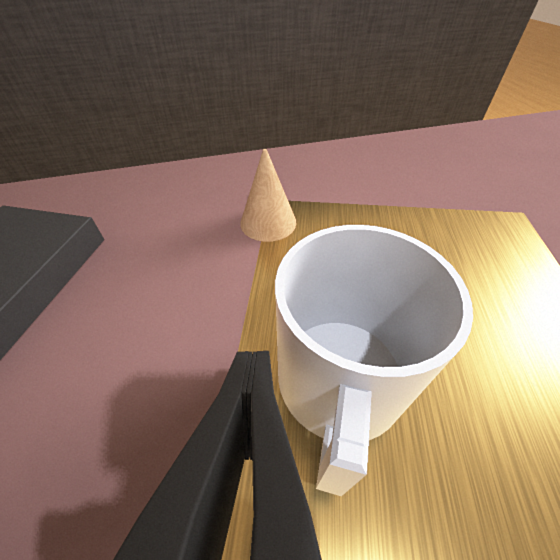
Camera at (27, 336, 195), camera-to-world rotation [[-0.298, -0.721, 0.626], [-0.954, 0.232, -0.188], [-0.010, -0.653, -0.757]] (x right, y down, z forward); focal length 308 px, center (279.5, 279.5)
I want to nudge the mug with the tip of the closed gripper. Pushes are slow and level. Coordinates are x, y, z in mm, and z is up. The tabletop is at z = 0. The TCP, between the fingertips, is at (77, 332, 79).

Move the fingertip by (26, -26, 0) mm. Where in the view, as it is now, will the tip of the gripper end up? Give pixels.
(294, 309)

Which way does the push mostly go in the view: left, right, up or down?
up

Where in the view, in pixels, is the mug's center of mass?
(349, 354)

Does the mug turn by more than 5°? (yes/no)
yes

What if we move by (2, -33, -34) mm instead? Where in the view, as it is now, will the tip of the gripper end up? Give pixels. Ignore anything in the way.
(321, 384)

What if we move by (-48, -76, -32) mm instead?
(461, 462)
